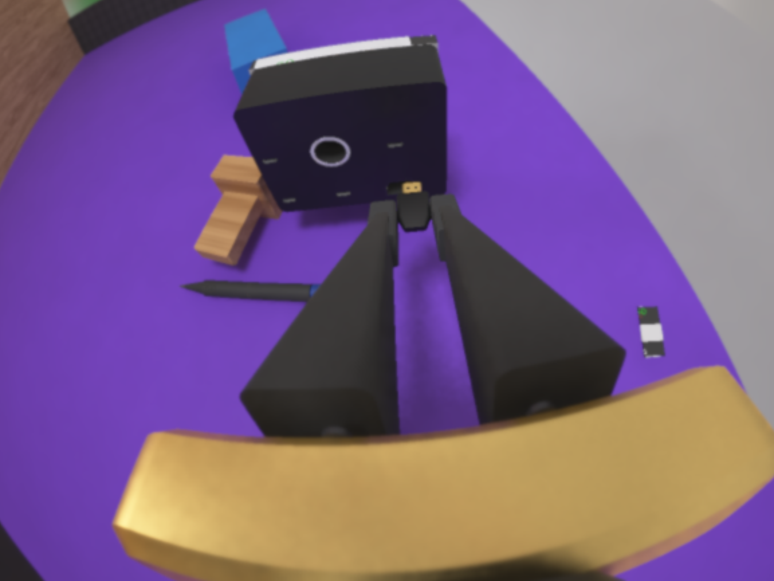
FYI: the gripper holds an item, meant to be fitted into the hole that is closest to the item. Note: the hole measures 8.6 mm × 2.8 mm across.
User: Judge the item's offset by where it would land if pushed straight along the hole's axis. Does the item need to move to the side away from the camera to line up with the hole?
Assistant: Yes
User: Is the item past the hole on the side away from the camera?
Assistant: No
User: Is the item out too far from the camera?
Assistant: No
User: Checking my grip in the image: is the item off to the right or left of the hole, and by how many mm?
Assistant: Right, 6.7 mm
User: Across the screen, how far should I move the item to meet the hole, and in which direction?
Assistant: 6.7 mm to the left
